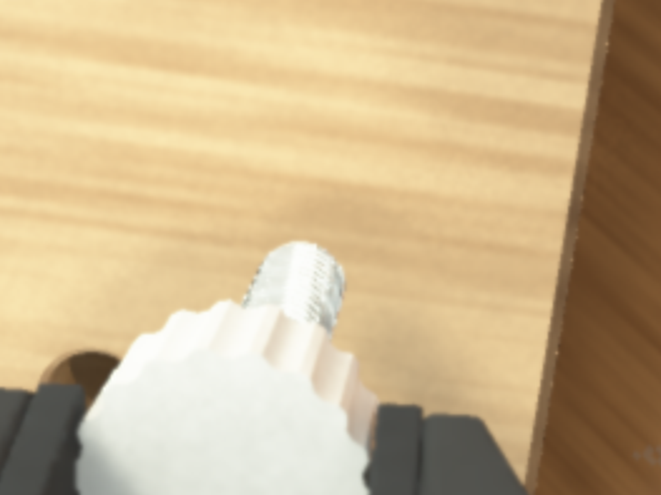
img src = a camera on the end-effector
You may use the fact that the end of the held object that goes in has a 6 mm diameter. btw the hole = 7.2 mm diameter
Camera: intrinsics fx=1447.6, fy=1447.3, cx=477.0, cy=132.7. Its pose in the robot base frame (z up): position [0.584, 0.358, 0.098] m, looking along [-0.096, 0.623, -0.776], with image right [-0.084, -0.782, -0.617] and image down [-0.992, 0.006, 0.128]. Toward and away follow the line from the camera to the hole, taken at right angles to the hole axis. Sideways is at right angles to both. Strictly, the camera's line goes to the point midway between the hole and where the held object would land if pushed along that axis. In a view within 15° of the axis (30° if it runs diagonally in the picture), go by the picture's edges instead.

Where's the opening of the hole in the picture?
(93, 401)
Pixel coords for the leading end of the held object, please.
(301, 283)
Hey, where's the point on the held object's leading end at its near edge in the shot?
(321, 246)
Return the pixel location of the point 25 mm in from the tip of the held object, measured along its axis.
(228, 469)
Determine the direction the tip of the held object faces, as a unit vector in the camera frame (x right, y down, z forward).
[0.03, -0.26, 0.96]
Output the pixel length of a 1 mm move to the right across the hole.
14.2
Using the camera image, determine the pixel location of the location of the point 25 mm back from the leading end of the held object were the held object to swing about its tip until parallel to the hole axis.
(228, 469)
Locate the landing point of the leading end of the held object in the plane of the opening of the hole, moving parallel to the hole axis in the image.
(312, 253)
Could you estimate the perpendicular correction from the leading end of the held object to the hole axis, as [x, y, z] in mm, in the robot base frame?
[-9.7, 14.7, 8.7]
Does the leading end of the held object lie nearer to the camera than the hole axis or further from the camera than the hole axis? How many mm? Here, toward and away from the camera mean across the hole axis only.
Nearer, 17.6 mm
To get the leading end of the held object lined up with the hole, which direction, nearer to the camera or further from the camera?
Further
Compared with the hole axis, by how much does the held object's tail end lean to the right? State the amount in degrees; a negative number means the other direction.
0
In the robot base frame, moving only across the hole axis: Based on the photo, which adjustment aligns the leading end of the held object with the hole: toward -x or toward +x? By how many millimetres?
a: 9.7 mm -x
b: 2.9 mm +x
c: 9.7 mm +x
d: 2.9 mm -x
a
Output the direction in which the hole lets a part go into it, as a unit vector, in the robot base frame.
[0.17, 0.58, -0.80]
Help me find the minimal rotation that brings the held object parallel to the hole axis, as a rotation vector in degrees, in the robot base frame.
[0, 0, 0]
